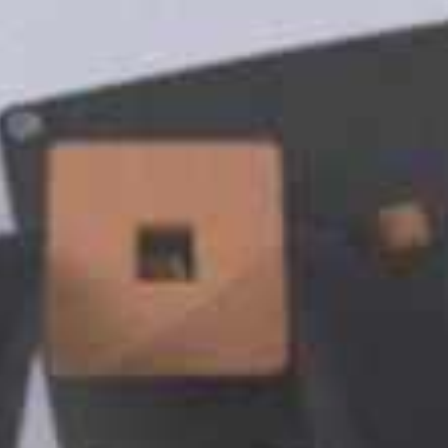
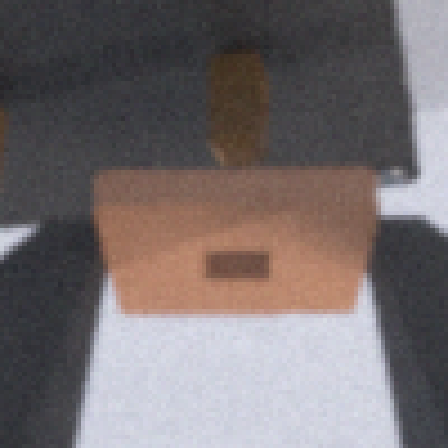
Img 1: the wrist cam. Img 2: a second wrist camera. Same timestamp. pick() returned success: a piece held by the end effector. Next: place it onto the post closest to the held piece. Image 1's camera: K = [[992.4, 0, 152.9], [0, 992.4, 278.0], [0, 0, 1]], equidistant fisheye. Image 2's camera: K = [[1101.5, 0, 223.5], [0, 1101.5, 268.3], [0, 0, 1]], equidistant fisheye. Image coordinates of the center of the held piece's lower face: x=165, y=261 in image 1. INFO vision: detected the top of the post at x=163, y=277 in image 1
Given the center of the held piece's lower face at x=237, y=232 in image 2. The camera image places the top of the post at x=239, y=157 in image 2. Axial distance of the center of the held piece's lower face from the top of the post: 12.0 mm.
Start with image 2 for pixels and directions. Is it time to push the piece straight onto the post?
Not yet. Twist the piece 13 degrees anticlockwise, as seen from its tail end. Move the piece 0.9 mm further from the camera. Then guide it straight on.
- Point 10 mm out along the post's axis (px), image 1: x=162, y=259
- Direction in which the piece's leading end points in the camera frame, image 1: [0.02, 0.26, 0.97]
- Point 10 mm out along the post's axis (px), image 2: x=239, y=221
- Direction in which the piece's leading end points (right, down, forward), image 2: [-0.01, -0.91, 0.42]
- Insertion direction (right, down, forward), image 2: [0.00, -0.91, 0.42]
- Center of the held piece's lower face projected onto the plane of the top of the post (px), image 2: x=236, y=154
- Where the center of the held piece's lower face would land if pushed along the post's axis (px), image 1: x=165, y=282
